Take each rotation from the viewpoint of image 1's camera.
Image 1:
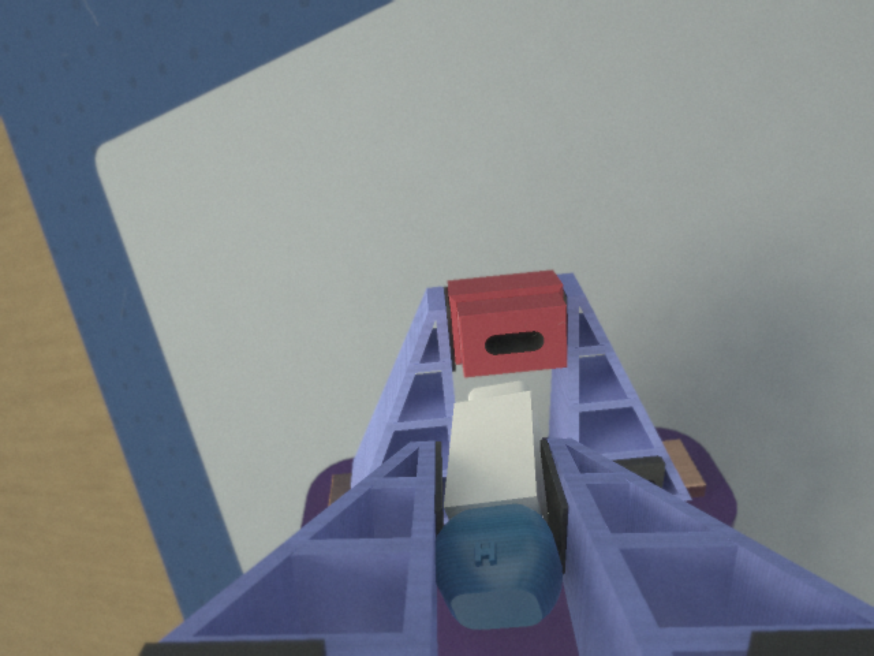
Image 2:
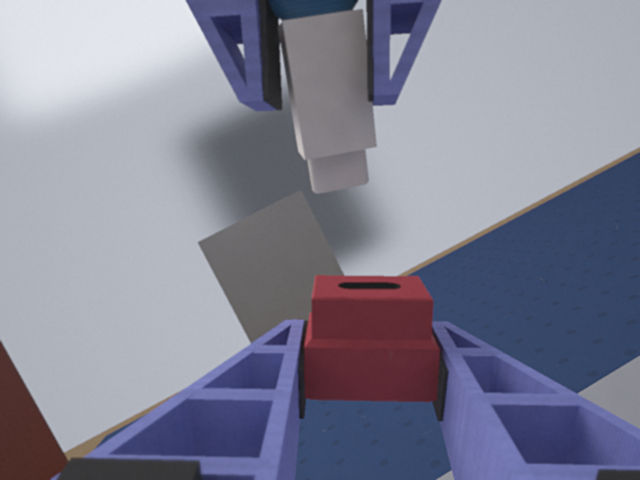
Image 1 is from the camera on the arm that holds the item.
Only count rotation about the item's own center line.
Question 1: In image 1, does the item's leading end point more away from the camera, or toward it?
away
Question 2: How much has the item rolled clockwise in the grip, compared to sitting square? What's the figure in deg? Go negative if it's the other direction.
-15.0
